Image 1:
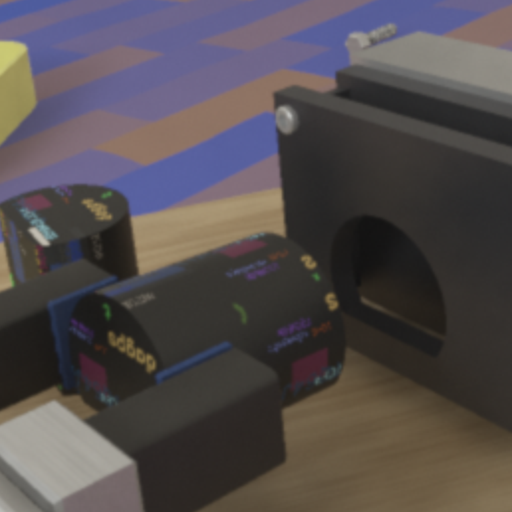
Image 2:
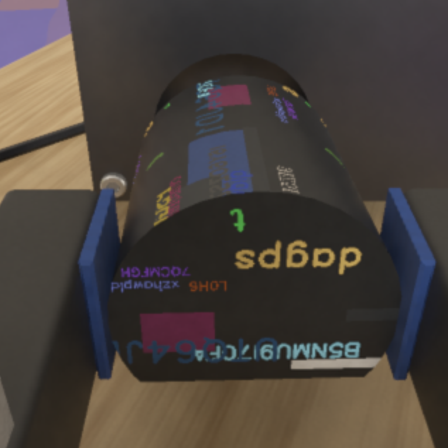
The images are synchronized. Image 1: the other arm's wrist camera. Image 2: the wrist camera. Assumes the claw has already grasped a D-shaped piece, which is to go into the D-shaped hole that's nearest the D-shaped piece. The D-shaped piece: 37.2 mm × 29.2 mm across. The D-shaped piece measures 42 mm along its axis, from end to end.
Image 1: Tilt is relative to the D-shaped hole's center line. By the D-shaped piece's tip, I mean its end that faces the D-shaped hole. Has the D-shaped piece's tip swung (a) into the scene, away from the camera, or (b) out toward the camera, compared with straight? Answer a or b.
a
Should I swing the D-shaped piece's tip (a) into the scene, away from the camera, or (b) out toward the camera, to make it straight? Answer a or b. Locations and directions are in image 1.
b
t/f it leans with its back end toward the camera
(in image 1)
true
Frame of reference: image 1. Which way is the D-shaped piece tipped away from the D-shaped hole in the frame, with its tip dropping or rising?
dropping
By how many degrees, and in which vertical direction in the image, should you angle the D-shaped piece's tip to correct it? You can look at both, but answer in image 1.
2° up
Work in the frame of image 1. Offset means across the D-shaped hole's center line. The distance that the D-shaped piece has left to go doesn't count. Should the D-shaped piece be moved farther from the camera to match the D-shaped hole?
Yes
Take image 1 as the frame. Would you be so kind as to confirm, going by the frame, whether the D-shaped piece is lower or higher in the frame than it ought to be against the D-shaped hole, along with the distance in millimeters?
Higher, 5.0 mm
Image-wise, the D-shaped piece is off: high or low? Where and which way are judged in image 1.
High
